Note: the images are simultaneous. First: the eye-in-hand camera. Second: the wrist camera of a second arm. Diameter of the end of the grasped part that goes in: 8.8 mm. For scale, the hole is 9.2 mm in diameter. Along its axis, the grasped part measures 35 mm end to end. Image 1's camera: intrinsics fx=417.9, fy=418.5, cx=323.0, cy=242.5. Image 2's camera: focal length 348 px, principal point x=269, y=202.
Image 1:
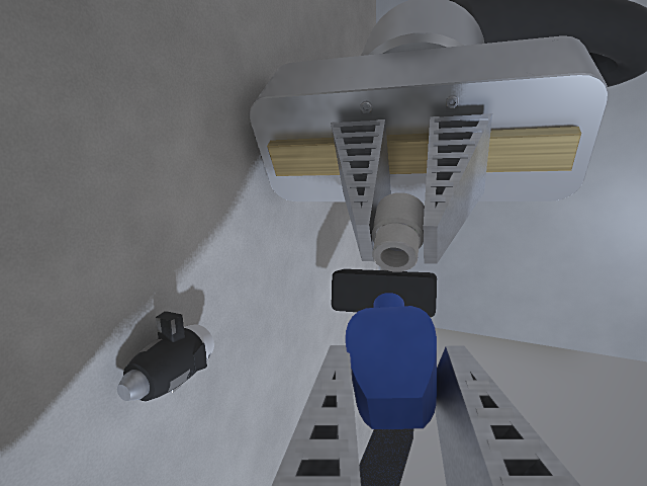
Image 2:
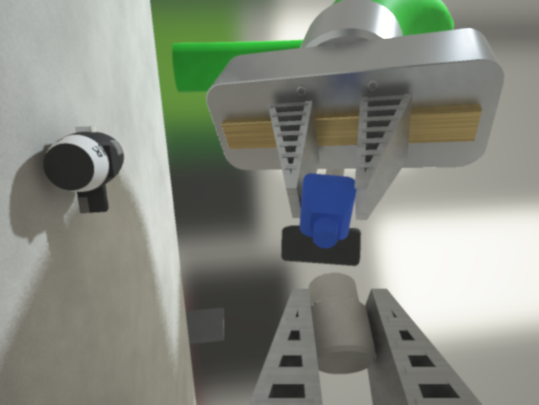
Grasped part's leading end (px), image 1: x=388, y=303
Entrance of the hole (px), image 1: x=394, y=257
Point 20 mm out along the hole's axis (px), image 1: x=387, y=306
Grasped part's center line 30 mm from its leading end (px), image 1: x=394, y=395
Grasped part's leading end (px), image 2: x=325, y=239
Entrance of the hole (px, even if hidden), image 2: x=331, y=285
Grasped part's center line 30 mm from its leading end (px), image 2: x=327, y=192
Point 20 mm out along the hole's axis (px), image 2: x=324, y=236
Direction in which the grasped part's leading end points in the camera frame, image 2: [-0.16, 0.59, -0.79]
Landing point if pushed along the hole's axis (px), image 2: x=332, y=288
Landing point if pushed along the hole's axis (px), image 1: x=395, y=253
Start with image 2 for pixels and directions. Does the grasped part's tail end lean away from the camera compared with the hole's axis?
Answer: Yes
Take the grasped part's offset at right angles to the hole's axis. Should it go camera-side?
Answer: Yes.
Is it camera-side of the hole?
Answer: No.
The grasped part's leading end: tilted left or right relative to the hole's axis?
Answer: Left
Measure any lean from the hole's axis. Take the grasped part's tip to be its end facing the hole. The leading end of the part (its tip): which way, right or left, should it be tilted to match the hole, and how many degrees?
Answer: Right, 7°
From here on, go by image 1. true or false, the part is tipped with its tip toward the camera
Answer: false
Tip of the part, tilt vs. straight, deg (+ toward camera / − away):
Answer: -9°
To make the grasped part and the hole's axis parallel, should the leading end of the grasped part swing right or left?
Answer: Right
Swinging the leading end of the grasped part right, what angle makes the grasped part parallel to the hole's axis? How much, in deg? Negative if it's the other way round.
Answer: 8
